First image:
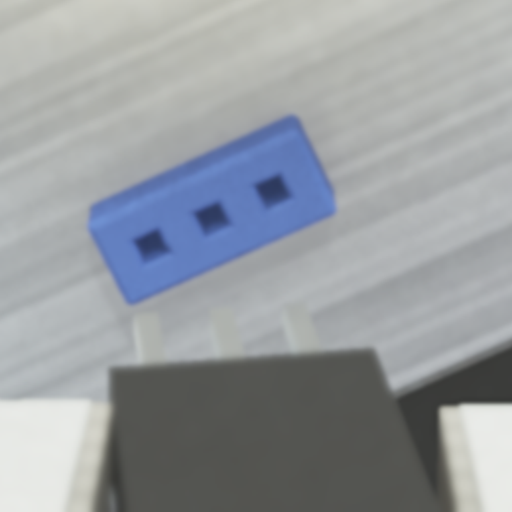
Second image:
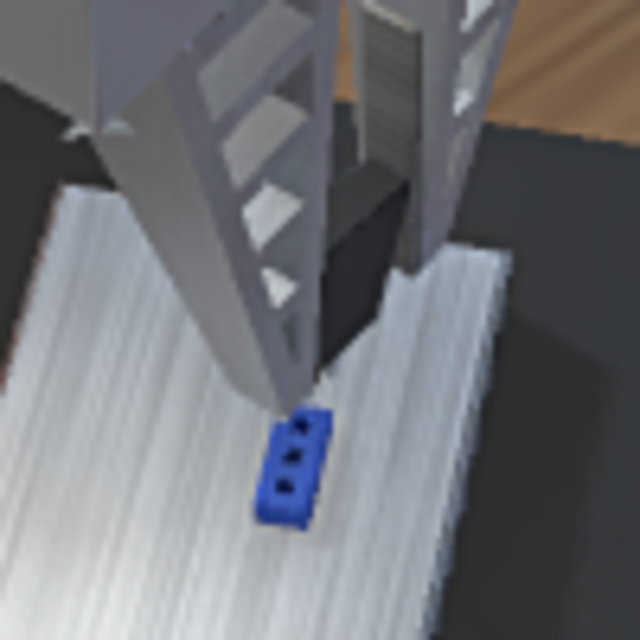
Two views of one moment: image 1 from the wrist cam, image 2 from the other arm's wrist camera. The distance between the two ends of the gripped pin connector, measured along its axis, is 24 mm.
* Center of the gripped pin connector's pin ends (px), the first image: (220, 318)
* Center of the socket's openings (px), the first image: (212, 221)
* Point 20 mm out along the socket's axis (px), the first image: (209, 423)
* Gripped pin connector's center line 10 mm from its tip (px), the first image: (252, 443)
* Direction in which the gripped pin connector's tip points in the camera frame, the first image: [-0.16, -0.24, 0.96]
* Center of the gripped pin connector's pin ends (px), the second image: (306, 395)
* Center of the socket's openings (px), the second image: (293, 455)
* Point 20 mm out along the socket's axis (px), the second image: (297, 314)
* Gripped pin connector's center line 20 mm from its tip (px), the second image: (343, 237)
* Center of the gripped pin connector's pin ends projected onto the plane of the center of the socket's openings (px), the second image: (304, 457)
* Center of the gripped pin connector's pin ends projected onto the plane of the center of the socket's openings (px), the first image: (220, 237)
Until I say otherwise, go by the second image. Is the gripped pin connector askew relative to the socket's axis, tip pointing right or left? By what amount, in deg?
Left, 7 degrees
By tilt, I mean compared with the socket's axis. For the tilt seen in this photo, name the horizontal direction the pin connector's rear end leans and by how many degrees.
Right, 7°
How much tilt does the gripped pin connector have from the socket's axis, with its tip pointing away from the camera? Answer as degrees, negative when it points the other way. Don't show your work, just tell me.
-4
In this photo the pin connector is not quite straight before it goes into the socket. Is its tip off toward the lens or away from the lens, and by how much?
Toward the lens, 4°
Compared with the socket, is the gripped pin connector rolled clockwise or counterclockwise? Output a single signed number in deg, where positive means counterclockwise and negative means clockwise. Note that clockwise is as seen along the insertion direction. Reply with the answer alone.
-25
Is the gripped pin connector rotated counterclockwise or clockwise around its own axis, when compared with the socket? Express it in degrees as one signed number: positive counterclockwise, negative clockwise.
-25
